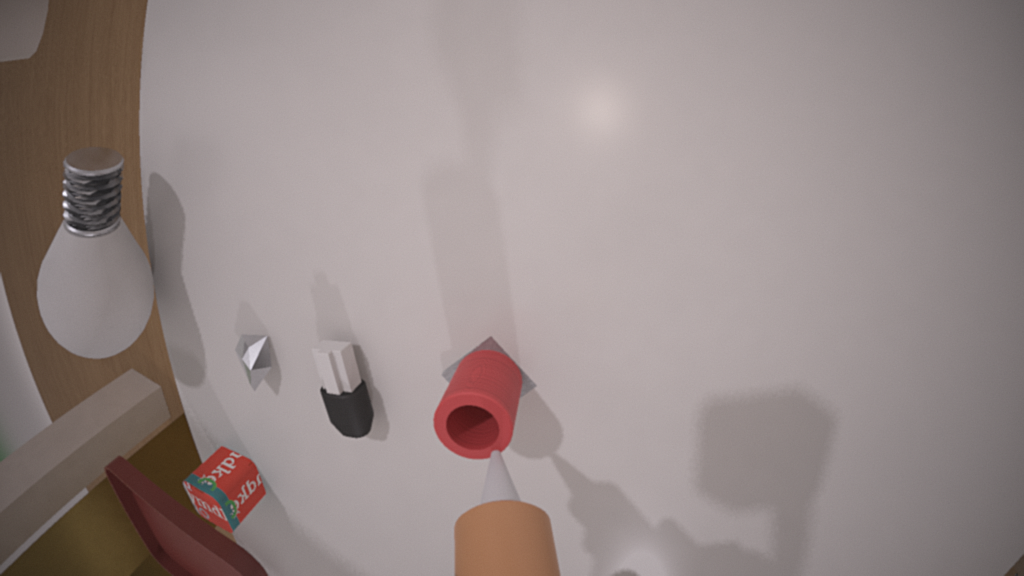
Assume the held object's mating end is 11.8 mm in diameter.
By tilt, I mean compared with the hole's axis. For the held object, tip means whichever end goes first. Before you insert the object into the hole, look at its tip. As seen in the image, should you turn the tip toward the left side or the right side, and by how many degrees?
The right side, 14 degrees

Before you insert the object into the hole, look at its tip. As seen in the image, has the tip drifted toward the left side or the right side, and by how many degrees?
The left side, 14 degrees

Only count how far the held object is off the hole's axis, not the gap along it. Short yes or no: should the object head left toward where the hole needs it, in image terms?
Yes

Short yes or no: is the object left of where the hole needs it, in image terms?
No

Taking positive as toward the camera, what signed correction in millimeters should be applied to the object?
+5 mm

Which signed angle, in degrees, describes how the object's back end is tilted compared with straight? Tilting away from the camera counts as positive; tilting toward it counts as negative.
+8°
